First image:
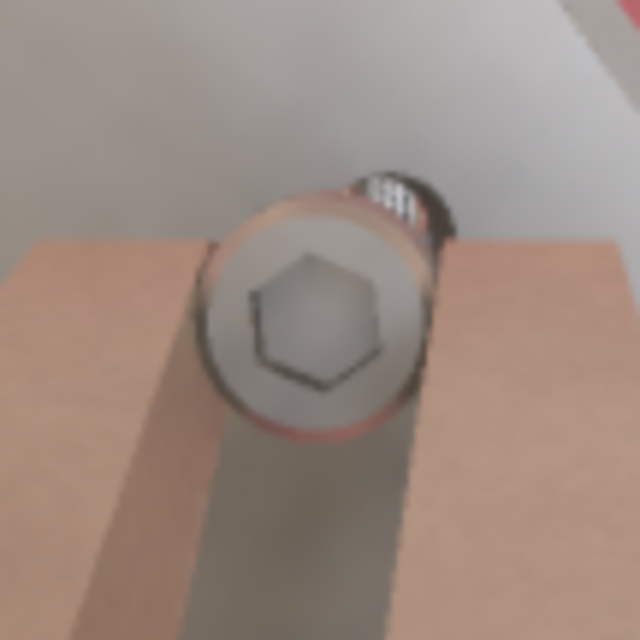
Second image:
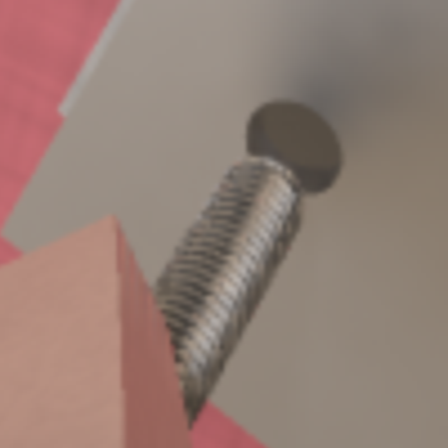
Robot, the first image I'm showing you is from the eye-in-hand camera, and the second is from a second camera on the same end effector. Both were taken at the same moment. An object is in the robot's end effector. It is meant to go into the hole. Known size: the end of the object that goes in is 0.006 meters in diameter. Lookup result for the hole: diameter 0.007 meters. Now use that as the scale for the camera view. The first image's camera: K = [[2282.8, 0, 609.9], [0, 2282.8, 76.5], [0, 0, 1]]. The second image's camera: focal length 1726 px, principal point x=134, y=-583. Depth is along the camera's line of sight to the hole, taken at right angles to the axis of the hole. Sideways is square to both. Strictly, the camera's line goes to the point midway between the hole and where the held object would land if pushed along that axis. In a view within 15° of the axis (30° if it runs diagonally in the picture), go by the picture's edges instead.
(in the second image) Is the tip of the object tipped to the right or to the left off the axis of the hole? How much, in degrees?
right, 1 deg

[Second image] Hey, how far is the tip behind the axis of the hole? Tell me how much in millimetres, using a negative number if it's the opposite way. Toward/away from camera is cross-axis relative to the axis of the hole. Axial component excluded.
0.8

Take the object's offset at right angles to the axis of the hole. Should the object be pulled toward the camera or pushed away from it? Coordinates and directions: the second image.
pulled

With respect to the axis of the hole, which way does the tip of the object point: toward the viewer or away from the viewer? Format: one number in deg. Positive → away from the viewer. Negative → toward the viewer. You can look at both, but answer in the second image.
1
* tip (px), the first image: x=373, y=236
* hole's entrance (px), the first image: x=390, y=239
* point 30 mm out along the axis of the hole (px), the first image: x=328, y=324
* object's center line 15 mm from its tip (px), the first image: x=348, y=273
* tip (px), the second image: x=265, y=195
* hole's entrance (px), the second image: x=293, y=148
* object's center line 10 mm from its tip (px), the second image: x=210, y=287
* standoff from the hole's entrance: 4.7 mm
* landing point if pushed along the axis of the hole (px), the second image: x=287, y=156
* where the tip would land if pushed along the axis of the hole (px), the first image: x=381, y=226

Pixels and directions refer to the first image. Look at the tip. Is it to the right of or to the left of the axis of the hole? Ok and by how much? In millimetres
left, 0.4 mm

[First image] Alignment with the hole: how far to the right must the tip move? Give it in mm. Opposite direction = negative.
0.4
